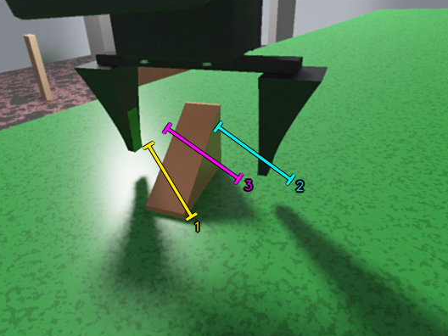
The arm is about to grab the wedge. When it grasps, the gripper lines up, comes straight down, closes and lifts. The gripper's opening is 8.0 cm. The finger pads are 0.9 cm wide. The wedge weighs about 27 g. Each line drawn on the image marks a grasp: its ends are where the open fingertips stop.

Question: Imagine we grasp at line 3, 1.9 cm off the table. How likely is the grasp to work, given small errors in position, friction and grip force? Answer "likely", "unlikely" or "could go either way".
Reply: likely
